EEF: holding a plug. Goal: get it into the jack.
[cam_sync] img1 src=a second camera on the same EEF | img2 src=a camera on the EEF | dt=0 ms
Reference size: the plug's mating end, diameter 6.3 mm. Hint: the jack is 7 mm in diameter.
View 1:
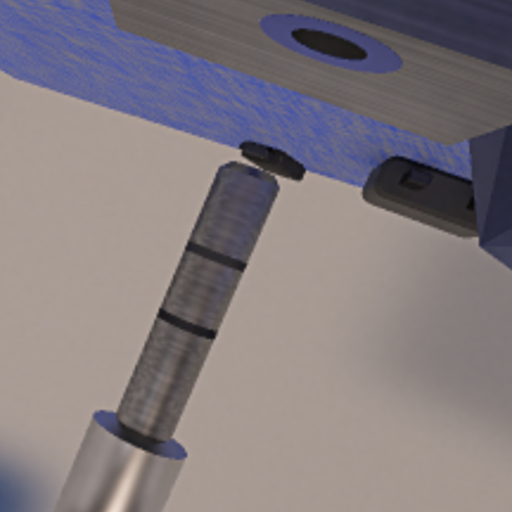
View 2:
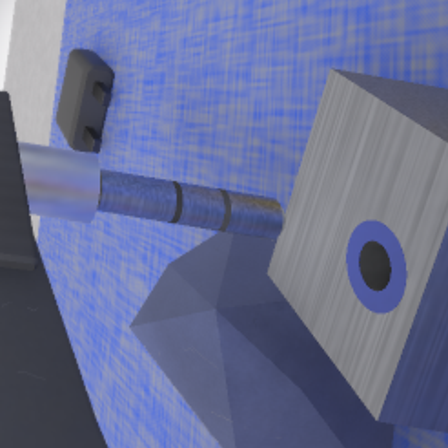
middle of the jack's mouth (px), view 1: [328, 44]
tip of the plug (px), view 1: [253, 168]
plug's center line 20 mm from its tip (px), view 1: [176, 348]
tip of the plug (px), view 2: [278, 219]
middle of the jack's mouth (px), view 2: [374, 265]
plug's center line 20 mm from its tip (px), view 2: [152, 198]
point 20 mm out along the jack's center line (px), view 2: [244, 243]
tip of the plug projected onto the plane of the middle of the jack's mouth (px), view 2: [351, 232]
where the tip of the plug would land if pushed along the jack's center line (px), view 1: [303, 55]
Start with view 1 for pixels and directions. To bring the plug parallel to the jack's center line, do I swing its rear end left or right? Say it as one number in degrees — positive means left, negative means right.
1
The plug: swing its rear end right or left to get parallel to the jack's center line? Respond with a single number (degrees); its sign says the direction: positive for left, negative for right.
1
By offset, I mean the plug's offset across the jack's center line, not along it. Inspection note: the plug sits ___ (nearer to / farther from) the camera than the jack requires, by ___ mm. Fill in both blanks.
Farther from, 6 mm
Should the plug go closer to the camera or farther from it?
Closer
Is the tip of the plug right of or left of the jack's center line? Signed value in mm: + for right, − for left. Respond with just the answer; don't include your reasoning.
-2
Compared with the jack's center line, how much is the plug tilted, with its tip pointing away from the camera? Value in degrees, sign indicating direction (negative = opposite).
-1
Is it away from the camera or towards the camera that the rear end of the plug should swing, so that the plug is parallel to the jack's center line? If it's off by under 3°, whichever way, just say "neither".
neither
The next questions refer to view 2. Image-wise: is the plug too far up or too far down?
Too far up
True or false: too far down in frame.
False
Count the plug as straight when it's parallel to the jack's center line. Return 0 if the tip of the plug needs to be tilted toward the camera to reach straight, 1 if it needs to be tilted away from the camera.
1
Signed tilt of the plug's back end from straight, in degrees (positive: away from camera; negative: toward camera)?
+2°
